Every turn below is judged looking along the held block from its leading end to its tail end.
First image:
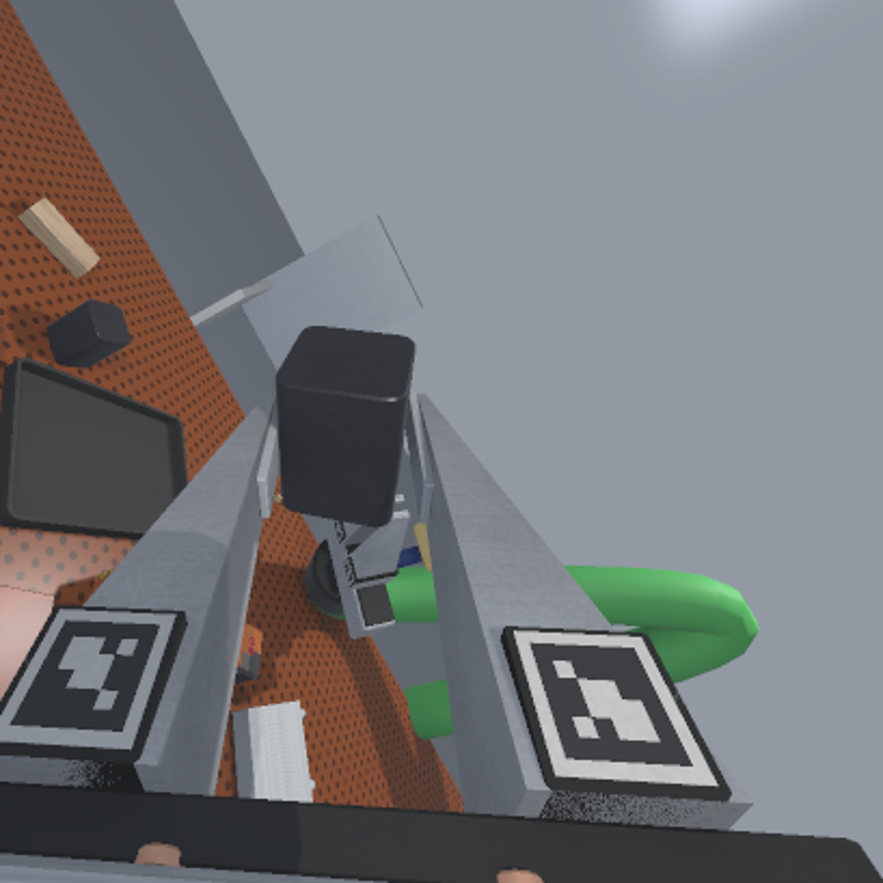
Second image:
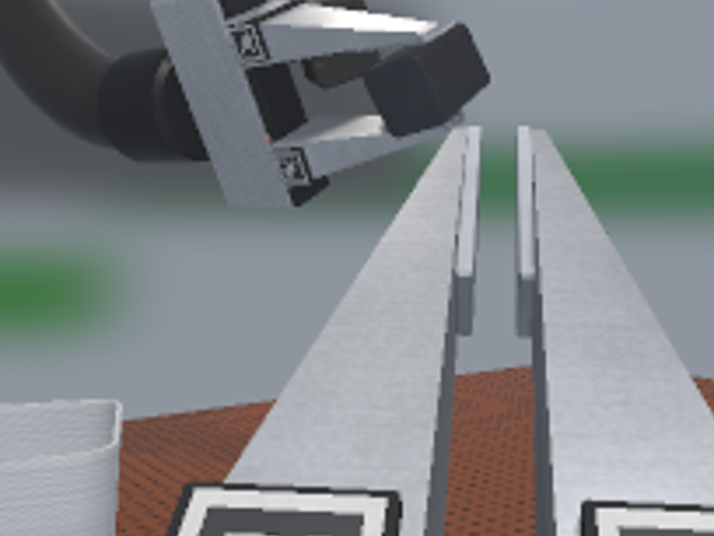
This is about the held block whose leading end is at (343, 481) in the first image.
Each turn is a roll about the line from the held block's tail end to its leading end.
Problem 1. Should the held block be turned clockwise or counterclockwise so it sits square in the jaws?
clockwise
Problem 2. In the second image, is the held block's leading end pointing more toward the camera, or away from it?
toward
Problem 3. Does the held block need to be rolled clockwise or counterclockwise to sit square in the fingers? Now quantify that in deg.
clockwise, 10.4°
